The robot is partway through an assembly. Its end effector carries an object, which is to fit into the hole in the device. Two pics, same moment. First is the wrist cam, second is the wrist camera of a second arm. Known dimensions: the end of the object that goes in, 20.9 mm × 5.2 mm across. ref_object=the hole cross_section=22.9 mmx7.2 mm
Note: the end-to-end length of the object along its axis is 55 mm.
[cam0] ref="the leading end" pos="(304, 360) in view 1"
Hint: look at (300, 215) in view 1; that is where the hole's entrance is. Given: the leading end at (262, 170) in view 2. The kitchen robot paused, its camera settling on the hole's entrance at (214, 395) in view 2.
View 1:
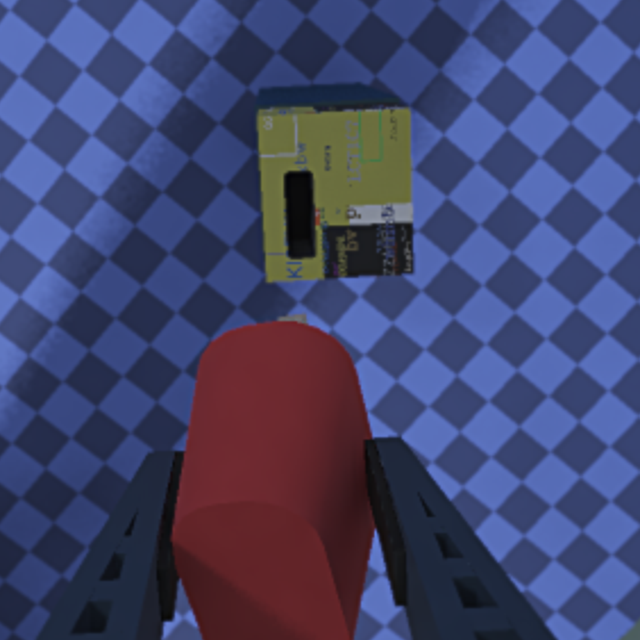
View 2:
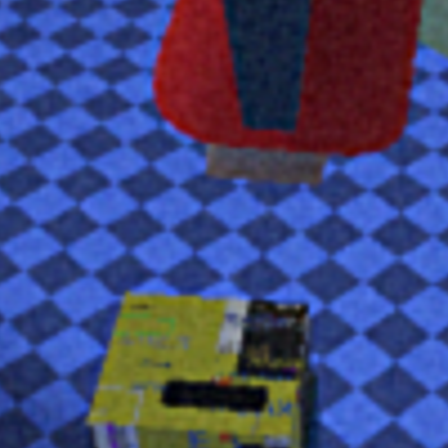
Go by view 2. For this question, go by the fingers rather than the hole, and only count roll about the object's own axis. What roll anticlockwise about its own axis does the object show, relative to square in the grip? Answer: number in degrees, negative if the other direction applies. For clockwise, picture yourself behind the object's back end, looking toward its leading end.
11

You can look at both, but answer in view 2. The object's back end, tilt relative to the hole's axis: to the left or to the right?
right

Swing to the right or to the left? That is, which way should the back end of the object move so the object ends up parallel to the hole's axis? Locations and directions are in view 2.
left

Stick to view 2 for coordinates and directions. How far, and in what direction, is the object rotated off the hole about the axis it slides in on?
10 degrees counterclockwise

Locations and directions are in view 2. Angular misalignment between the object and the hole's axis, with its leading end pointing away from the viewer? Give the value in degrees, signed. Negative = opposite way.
11

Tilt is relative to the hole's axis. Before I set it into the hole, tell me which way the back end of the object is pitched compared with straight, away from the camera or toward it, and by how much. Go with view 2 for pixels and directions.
Toward the camera by 11°

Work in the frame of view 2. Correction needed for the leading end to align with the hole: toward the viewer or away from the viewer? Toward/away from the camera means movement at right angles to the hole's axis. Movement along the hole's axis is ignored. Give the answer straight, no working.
away

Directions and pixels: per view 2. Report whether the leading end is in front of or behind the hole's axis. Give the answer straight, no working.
in front
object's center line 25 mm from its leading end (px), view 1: (289, 447)
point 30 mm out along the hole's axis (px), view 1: (304, 240)
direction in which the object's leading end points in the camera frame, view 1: [0.13, -0.40, 0.91]
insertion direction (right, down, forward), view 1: [-0.01, -0.18, 0.98]
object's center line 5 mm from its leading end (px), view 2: (266, 153)
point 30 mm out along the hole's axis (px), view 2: (203, 300)
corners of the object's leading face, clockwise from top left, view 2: (207, 156), (316, 164), (317, 185), (207, 177)
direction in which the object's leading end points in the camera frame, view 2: [-0.16, 0.57, 0.80]
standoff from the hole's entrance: 67 mm
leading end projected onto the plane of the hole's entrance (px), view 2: (279, 408)
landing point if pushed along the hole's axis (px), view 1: (294, 269)
